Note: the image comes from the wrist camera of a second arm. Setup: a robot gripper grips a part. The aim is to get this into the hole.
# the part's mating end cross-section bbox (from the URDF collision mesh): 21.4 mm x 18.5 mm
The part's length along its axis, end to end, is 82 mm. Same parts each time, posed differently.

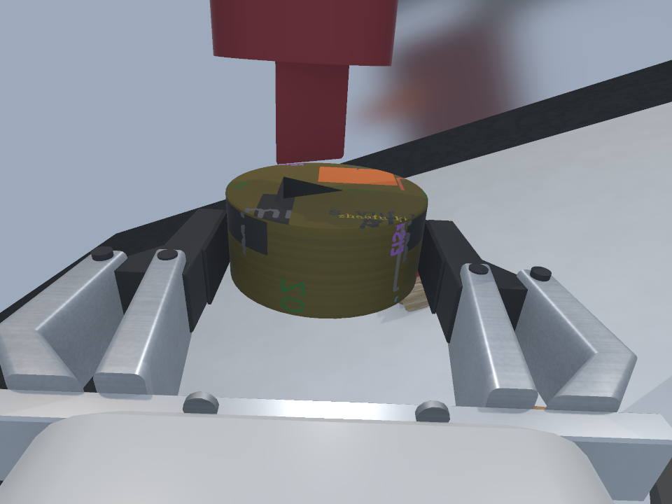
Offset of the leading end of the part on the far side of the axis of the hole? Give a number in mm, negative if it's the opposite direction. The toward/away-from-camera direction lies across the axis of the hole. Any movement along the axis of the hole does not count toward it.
0.0

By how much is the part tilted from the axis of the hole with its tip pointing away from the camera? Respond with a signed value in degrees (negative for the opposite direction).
0

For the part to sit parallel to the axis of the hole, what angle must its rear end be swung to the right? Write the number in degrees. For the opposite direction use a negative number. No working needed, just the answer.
0
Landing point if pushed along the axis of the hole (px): [301, 188]
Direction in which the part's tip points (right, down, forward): [-0.05, 0.89, 0.44]

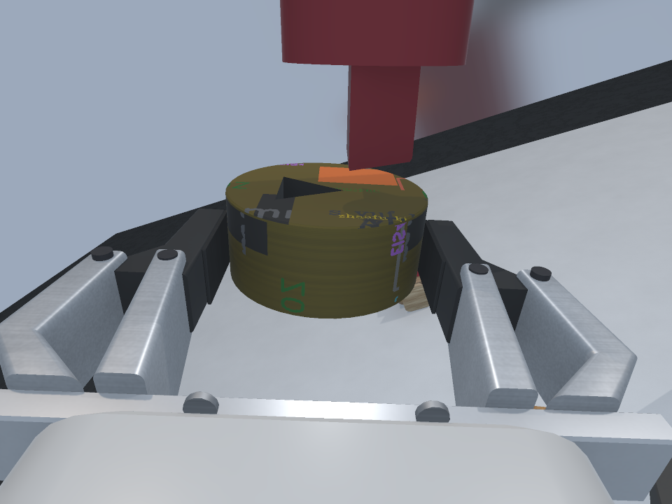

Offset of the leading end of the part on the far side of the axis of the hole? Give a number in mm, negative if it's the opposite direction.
-3.5

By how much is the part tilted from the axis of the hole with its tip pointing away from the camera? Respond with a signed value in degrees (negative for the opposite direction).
0

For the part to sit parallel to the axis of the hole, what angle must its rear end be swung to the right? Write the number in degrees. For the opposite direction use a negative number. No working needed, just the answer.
2
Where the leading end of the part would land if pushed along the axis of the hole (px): [365, 195]
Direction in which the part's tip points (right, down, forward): [-0.01, 0.89, 0.45]

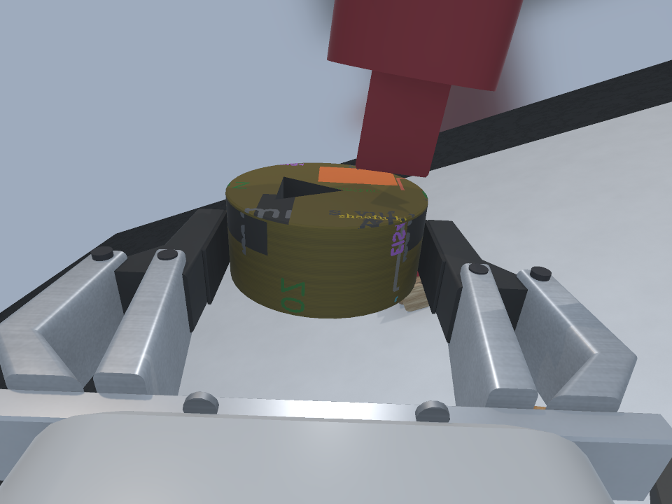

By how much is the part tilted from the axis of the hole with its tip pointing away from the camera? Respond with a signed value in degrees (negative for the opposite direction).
0

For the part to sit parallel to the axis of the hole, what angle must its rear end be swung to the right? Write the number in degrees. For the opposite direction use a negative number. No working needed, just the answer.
-6
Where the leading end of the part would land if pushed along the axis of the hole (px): [384, 193]
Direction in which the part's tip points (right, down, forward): [-0.15, 0.89, 0.44]

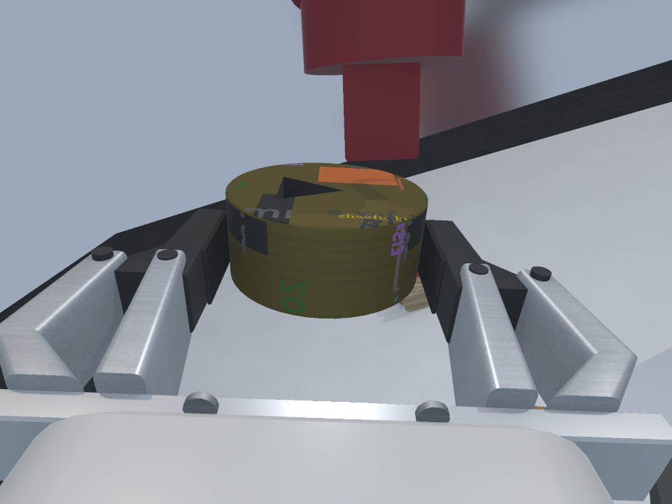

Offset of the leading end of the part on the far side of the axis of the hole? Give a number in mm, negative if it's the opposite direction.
4.0

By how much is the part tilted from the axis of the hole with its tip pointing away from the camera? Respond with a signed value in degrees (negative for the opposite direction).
-10

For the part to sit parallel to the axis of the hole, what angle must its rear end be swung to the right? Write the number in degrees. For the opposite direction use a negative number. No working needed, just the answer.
5
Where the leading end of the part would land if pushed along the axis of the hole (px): [376, 188]
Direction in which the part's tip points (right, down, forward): [0.04, 0.96, 0.27]
